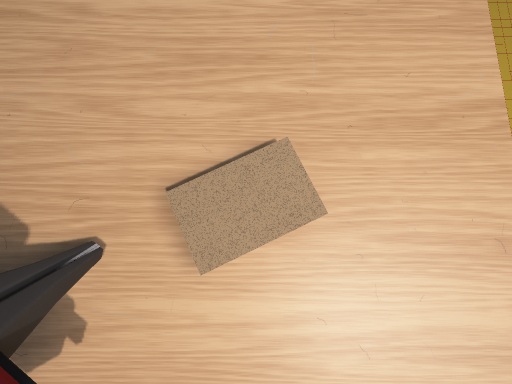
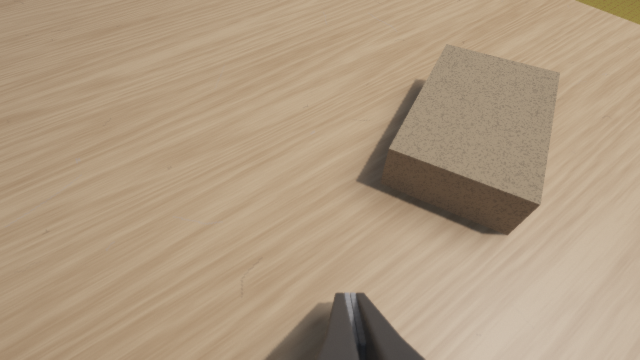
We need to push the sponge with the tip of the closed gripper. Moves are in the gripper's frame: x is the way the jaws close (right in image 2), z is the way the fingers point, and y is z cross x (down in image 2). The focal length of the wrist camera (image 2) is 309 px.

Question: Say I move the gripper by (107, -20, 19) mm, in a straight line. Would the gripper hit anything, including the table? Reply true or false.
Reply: false
